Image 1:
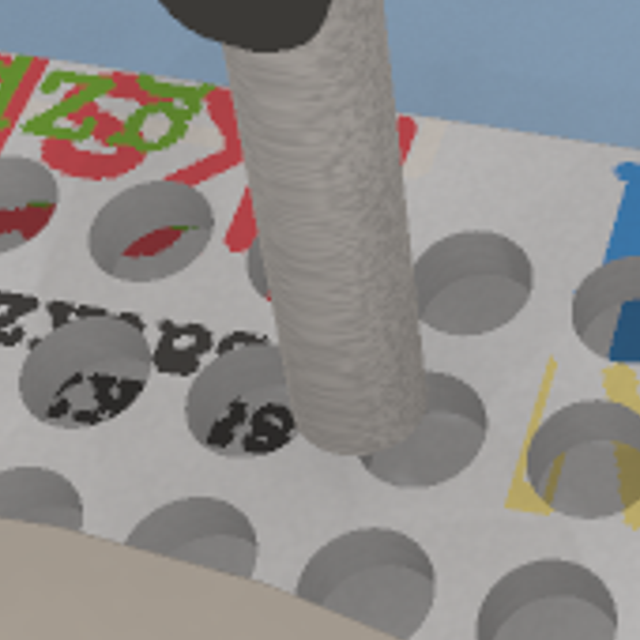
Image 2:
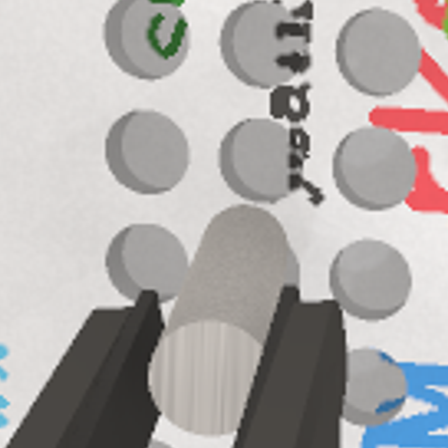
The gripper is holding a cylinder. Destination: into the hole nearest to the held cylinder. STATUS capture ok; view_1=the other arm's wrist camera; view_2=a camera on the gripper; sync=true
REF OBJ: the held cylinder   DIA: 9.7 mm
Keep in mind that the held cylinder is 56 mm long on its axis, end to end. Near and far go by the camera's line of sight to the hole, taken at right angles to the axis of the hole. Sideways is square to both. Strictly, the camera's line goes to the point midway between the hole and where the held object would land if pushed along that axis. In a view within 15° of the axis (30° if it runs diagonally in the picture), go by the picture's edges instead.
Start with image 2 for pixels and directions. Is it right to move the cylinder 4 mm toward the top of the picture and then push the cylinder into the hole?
No. That move goes the wrong way. Tilt the cylinder's tail end 10° left and 2° toward the top of the picture, pivoting on its tip. Shift the cylinder 4 mm toward the bottom of the picture. Then push it straight in.
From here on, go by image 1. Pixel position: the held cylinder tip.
(360, 402)
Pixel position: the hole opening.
(420, 428)
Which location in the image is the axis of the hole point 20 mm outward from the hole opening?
(374, 283)
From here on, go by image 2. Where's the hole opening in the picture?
(258, 272)
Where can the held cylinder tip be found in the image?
(245, 246)
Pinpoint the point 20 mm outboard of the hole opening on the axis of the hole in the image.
(217, 304)
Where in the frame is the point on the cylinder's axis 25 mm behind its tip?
(232, 294)
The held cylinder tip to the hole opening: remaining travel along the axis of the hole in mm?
4 mm
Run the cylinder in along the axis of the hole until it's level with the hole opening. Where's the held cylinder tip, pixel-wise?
(253, 241)
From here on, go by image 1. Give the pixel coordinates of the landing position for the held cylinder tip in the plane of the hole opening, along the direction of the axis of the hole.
(370, 429)
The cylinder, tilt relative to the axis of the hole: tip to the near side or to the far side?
Near side
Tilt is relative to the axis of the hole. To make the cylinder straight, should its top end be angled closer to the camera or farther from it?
It should be angled closer to the camera.
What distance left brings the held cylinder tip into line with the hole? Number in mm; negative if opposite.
-4
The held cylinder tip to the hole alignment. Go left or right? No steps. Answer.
Right
